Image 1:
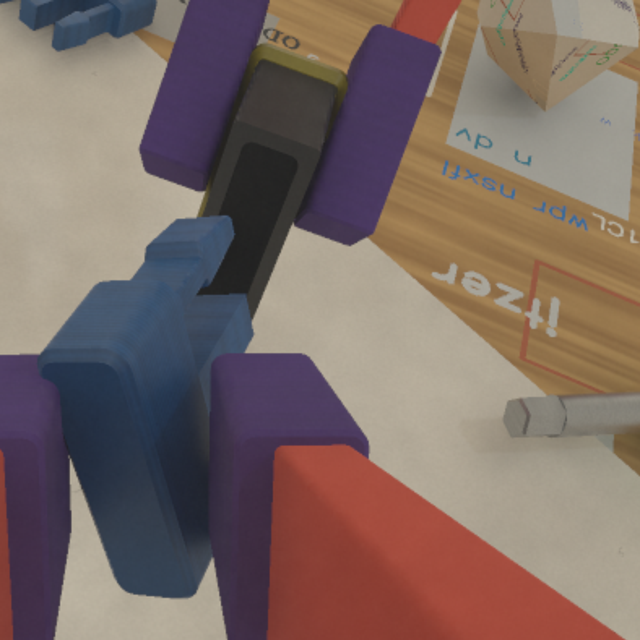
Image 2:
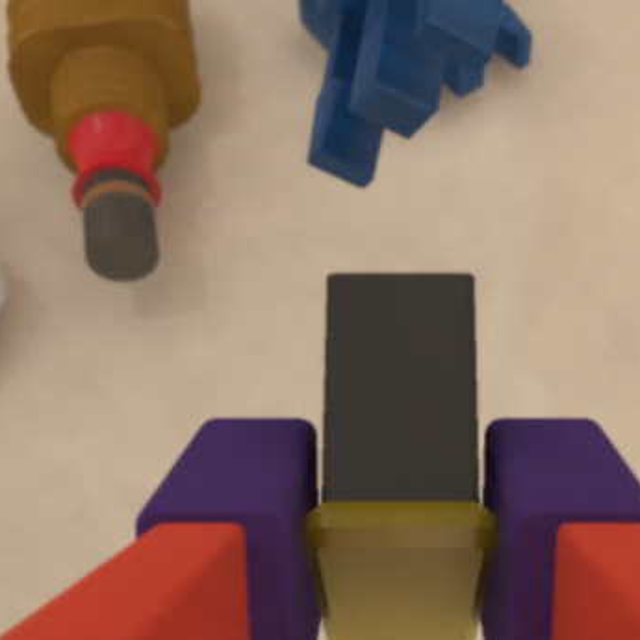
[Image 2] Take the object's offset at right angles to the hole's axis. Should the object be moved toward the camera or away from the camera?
away from the camera

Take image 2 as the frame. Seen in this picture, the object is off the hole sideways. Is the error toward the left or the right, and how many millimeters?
Toward the left, 1 mm

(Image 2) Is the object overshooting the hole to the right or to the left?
left

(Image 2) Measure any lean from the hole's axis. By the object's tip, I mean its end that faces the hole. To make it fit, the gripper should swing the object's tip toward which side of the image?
Right

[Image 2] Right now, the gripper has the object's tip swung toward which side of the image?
Left

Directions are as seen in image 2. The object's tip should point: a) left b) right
b
